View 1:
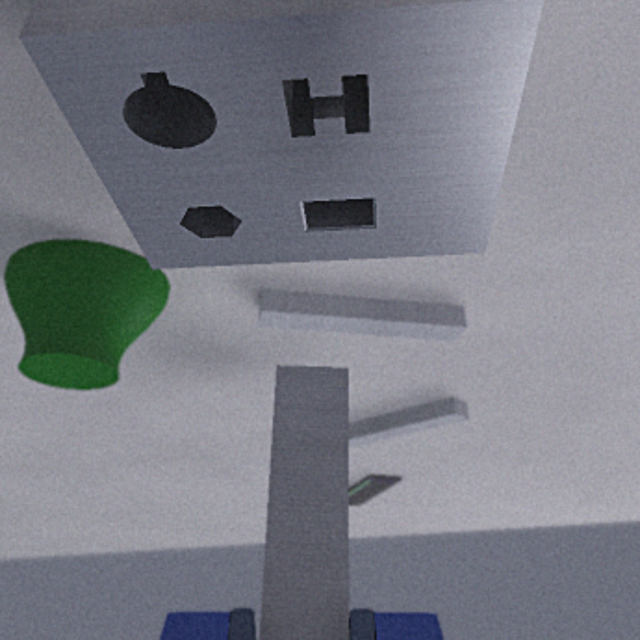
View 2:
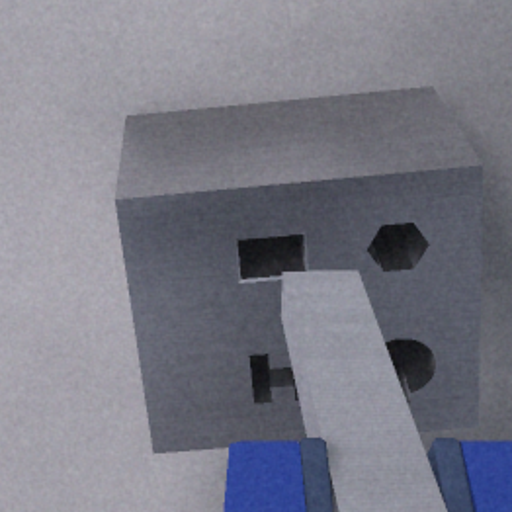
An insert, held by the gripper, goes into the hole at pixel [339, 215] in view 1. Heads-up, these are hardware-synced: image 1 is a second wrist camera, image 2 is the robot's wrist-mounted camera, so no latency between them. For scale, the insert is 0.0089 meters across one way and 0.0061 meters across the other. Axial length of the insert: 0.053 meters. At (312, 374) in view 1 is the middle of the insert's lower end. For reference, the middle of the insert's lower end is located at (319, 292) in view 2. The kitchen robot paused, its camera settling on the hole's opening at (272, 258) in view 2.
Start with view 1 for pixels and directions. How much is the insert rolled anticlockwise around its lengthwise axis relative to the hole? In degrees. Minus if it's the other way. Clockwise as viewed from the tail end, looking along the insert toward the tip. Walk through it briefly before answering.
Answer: Across its tip, its midline runs from (277, 373) to (347, 376)
Matched to the hole, that would run from (277, 375) to (347, 374)
So it's rolled about 6° clockwise
Answer: -6
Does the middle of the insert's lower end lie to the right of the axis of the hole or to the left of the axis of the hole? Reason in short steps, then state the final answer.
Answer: Tip at (312, 374), hole at (339, 215)
Gap along the axis ≈ 19.1 mm
Pushed straight in, it lands at (311, 246)
Its miss has a component of 27.8 px to the left
Scale that way ≈ 7.15 px/mm
Offset = 27.8 / 7.15 = 3.9 mm
Answer: left
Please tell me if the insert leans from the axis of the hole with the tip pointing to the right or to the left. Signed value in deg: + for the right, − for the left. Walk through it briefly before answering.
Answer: Tip at (312, 374)
20 mm back along its center line: (306, 555)
If it were straight, that would be at (312, 555)
The difference has a component of 5.8 px to the left
At about 9.21 px/mm, that's 5.8 / 9.21 = 0.6 mm
Its tail end leans asin(0.6 / 20) = 2° that way, so its tip points to the right
Answer: 2
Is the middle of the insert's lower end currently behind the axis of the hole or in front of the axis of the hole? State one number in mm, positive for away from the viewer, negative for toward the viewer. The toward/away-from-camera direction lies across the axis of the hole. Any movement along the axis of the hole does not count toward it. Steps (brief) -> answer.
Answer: View 1: tip at (312, 374), hole at (339, 215)
View 2: tip at (319, 292), hole at (272, 258)
Let g be the gap along the axis, d the offset away from view 1's camera, and s the offset to the right in view 1
s ≈ -3.9 mm
In view 1 it looks 20.0 mm out along the axis: 0.82 g + 0.57 d + 0.02 s = 20.0
In view 2 it looks 4.7 mm out along the axis: 0.55 g - 0.83 d - 0.11 s = 4.7
Solving: g = 19.2 mm, d = 7.6 mm
Answer: 7.6
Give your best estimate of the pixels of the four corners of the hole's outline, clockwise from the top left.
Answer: (302, 203), (373, 199), (374, 227), (307, 230)
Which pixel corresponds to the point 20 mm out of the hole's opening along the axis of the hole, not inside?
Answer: (343, 357)
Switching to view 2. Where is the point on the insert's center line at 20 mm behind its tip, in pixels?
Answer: (352, 409)
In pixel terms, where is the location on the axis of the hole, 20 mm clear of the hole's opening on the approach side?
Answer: (286, 351)
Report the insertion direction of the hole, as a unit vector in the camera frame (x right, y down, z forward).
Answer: [0.00, -0.38, 0.93]
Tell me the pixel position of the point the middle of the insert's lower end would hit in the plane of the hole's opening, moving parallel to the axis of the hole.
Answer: (300, 210)
